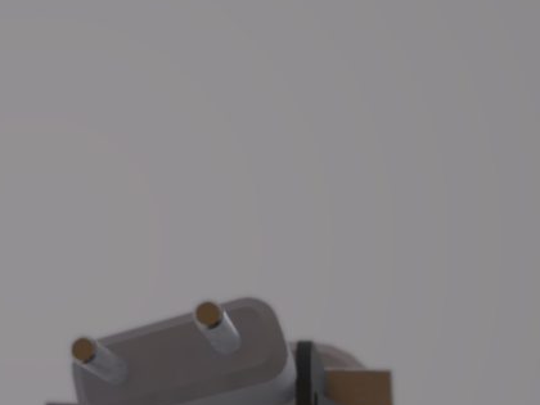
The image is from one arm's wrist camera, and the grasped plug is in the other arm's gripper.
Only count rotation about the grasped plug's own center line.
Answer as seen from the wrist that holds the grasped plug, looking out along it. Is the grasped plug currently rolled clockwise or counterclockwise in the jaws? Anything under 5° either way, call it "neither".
clockwise
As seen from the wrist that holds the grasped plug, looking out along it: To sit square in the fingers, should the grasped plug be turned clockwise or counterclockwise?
counterclockwise
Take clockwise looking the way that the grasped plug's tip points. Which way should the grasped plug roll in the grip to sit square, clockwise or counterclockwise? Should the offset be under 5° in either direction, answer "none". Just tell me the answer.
counterclockwise
